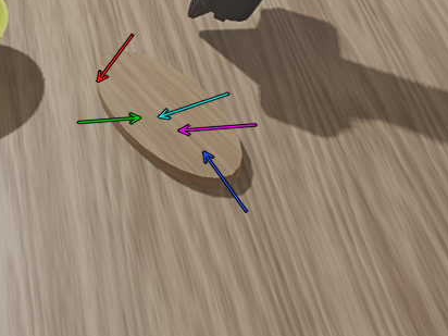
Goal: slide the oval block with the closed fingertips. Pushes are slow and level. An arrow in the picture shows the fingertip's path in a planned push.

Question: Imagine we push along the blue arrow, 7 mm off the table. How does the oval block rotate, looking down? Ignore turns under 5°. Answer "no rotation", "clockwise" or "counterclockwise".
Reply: no rotation
